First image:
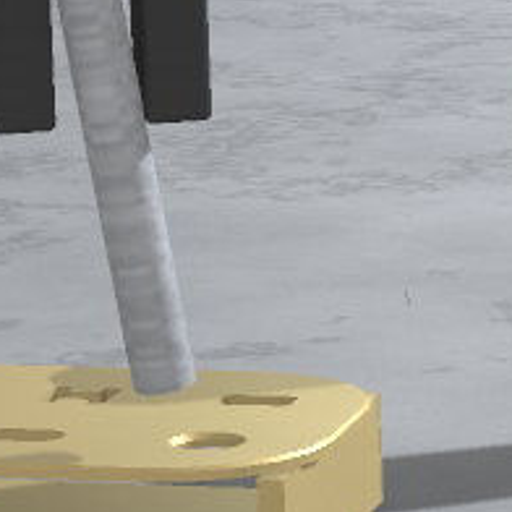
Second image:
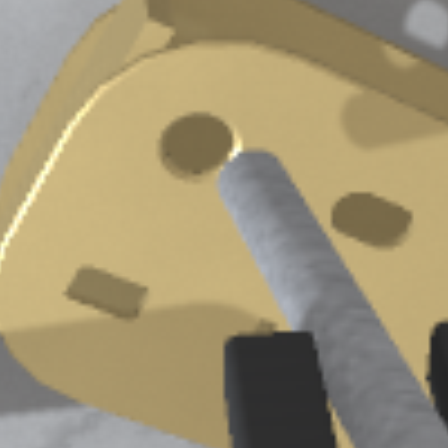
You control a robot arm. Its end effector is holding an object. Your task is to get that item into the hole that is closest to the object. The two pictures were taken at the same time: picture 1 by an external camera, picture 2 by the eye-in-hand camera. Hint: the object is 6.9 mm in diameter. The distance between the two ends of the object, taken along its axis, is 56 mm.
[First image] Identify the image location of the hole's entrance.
(207, 440)

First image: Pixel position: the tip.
(164, 384)

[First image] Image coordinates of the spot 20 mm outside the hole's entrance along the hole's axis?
(199, 261)

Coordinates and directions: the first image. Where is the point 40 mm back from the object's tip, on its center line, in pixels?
(96, 35)

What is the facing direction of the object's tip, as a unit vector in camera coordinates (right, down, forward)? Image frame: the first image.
[0.20, 0.96, 0.19]

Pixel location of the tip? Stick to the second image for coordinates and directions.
(250, 180)

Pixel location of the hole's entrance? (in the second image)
(199, 147)

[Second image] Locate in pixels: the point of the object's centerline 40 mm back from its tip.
(391, 422)

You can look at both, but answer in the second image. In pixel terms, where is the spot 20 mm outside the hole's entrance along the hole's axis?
(217, 263)

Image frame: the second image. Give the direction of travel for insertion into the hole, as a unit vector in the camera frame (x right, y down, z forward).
[-0.01, -0.54, 0.84]

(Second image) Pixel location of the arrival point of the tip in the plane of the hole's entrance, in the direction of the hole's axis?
(243, 144)

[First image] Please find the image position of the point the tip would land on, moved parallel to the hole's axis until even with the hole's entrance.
(167, 444)

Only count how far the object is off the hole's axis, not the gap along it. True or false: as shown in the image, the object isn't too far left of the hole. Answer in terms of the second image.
True

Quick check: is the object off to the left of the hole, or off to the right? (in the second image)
It's off to the right.

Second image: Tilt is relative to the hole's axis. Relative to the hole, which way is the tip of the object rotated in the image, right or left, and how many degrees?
Left, 10 degrees

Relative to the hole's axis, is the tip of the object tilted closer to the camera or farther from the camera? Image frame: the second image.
farther

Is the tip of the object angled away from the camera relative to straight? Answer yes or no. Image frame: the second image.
yes
